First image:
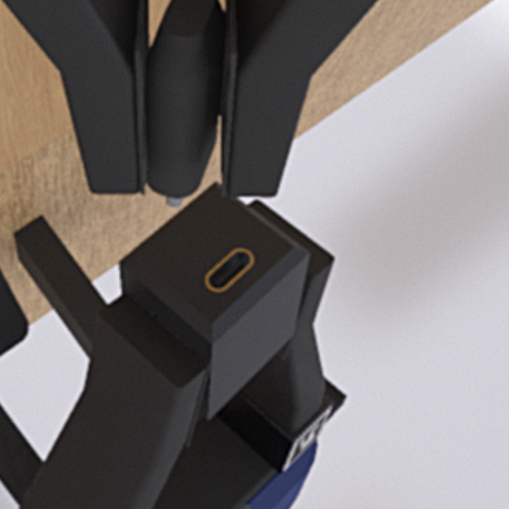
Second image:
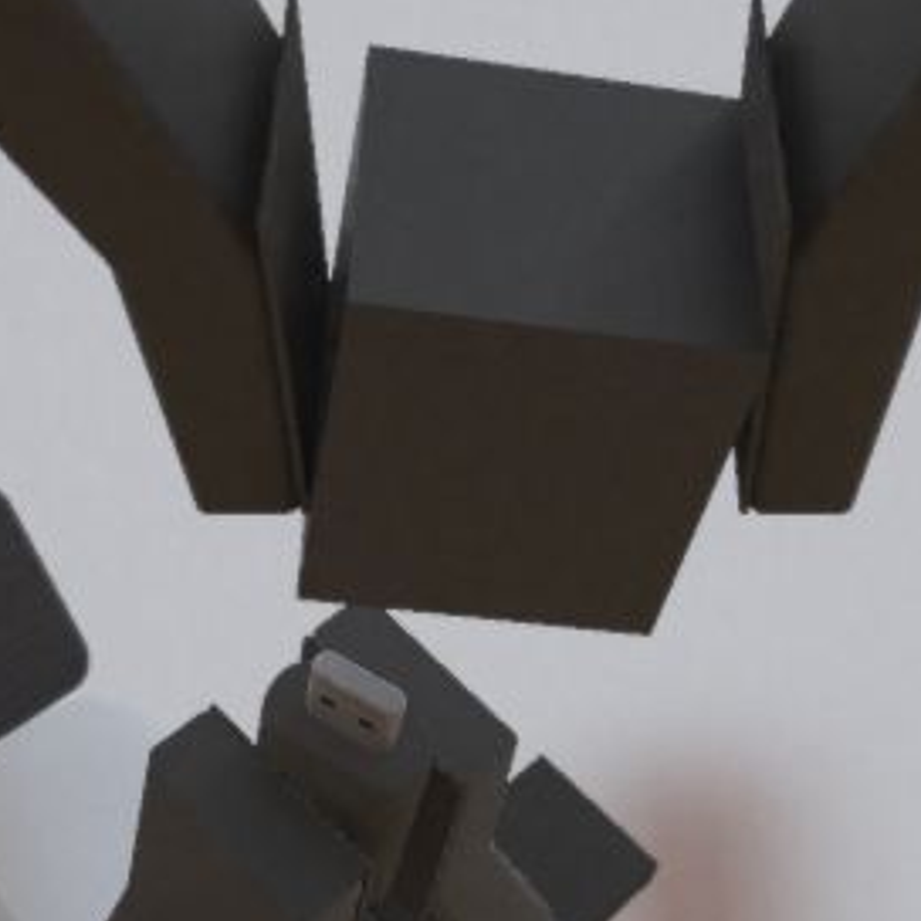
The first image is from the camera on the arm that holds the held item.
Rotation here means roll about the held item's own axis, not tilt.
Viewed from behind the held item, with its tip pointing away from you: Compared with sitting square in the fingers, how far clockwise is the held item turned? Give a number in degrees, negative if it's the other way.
+17
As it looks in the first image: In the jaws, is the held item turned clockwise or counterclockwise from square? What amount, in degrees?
clockwise, 17 degrees
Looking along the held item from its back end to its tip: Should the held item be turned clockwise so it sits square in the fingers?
no
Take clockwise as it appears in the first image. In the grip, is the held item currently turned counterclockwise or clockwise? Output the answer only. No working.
clockwise
